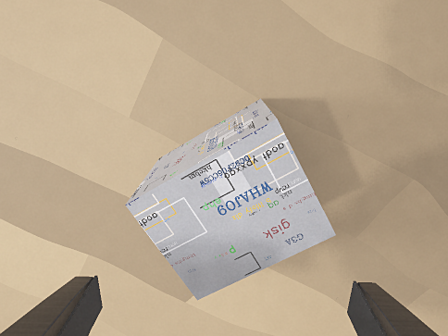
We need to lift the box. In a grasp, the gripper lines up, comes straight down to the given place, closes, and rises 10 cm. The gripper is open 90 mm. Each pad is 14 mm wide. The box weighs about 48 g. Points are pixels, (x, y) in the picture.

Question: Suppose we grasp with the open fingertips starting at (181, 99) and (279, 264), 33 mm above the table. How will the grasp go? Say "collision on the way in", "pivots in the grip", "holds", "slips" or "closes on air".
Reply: holds
